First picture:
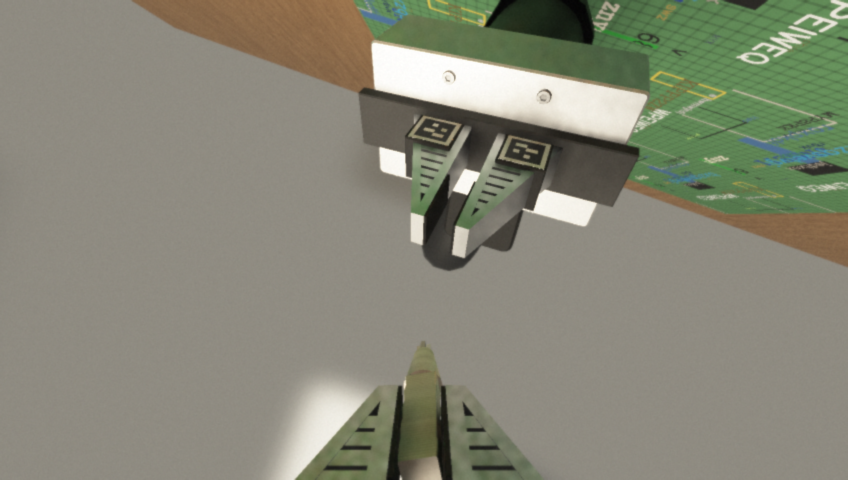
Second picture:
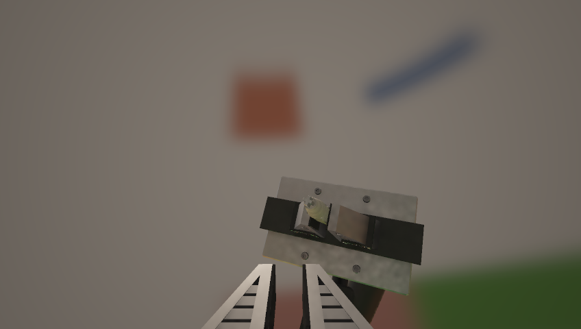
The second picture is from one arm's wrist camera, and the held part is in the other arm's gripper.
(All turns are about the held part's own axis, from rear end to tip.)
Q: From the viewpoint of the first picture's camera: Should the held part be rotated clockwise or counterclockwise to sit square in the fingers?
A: clockwise

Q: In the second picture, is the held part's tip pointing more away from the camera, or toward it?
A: toward

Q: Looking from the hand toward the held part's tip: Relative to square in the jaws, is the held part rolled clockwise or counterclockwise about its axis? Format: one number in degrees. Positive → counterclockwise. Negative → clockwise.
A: 10

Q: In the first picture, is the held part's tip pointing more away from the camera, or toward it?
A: away

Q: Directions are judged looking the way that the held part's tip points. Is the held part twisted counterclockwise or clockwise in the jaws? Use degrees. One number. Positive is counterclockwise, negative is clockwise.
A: 10
